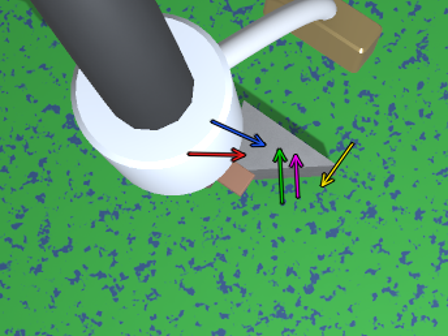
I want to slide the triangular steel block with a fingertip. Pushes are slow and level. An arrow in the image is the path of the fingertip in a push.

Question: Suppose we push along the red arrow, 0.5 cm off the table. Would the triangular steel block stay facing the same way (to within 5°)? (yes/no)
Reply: yes
